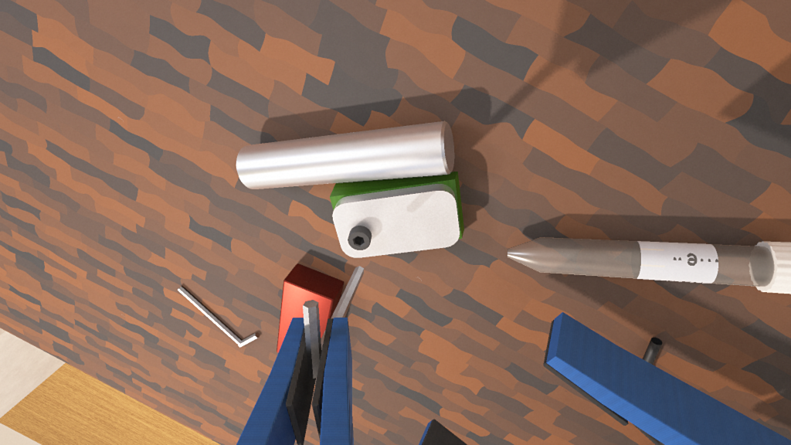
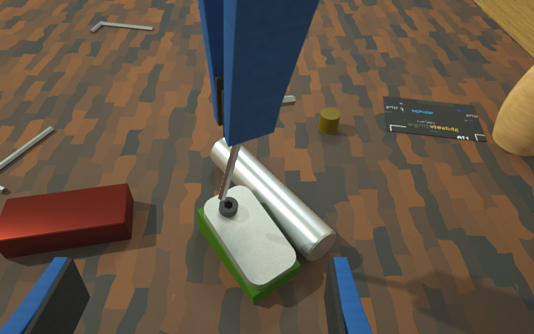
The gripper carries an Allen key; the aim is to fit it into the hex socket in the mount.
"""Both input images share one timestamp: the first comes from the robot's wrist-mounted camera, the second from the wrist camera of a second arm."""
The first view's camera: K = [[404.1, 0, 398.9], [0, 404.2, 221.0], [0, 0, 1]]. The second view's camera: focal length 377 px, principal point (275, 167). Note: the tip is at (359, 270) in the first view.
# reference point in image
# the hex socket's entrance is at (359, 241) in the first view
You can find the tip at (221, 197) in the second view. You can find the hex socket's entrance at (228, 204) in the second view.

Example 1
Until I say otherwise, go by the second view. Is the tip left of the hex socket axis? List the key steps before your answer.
Tip at (221, 197), hex socket at (228, 204)
Gap along the axis ≈ 15.5 mm
Pushed straight in, it lands at (220, 210)
Its miss has a component of 7.6 px left
Scale that way ≈ 1.69 px/mm
Offset = 7.6 / 1.69 = 4.5 mm
Answer: yes

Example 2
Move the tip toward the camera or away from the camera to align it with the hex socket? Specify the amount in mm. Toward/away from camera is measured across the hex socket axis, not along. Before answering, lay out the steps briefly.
The second view: tip at (221, 197), hex socket at (228, 204)
The first view: tip at (359, 270), hex socket at (359, 241)
Let g be the gap along the axis, d the offset away from the second view's camera, and s the offset to the right in the second view
s ≈ -4.5 mm
In the second view it looks 3.3 mm out along the axis: 0.48 g + 0.88 d + 0.02 s = 3.3
In the first view it looks 13.1 mm out along the axis: 0.55 g - 0.18 d - 0.81 s = 13.1
Solving: g = 15.7 mm, d = -4.7 mm
Answer: away, 4.7 mm

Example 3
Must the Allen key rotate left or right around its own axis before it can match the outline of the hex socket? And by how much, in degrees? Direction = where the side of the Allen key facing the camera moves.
Can't tell exactly from this view: somewhere between 4° left and 25° right. I'd look again from closer, or from another side.

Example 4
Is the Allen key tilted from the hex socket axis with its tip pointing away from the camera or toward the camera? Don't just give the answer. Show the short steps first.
If it were straight, the Allen key would be seen about 29° from end-on
It's seen about 38° from end-on
Its back end leans 38 - 29 = 9° away from the camera, so its tip points toward the camera
Answer: toward

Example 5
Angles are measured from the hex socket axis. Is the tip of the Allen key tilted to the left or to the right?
The tip is tilted to the left.

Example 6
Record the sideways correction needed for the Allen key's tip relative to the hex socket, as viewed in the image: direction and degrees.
Right, 6°
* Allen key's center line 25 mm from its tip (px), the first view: (347, 297)
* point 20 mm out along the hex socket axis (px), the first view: (353, 265)
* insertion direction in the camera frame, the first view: [0.04, -0.50, 0.87]
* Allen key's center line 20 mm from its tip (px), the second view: (228, 175)
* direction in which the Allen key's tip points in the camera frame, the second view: [-0.27, 0.65, 0.71]
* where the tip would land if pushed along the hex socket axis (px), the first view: (363, 251)
